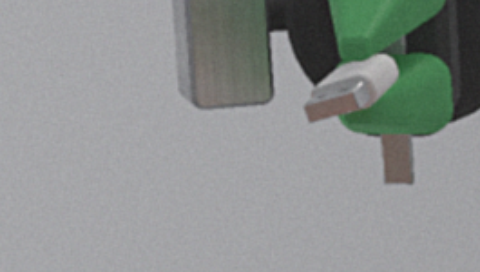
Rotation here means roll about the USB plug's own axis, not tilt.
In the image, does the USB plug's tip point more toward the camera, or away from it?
Toward
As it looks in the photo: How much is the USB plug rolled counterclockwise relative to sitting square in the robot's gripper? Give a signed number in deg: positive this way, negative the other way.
17
